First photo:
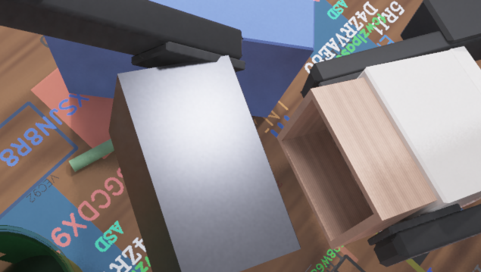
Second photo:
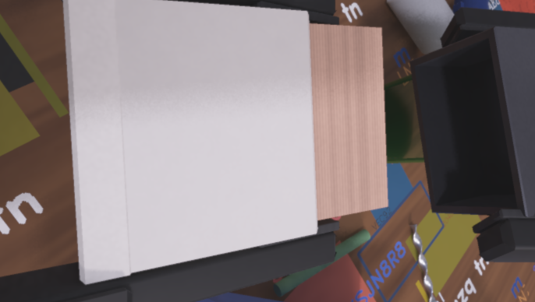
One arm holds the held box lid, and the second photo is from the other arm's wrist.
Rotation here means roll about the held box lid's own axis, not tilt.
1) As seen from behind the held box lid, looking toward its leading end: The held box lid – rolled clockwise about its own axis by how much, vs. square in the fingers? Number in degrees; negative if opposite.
-17.1
